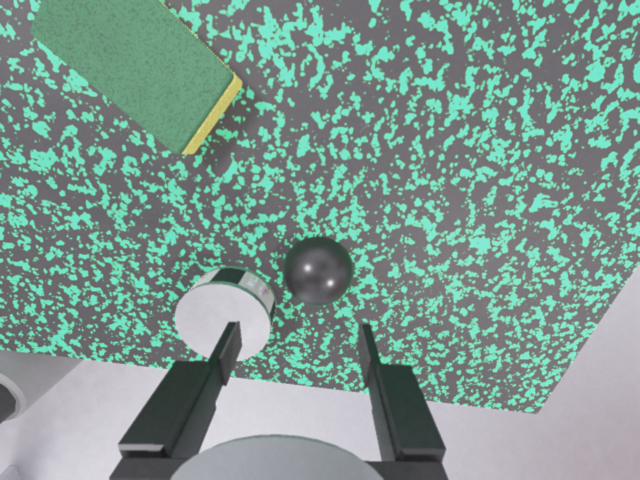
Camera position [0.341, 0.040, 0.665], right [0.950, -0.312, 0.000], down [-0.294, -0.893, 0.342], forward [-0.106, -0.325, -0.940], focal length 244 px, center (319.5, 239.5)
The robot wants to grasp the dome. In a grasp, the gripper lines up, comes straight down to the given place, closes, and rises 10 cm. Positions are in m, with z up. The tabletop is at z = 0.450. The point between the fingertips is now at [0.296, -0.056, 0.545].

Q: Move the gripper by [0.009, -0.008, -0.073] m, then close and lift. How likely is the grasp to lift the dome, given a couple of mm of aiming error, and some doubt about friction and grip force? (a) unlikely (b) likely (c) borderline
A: a
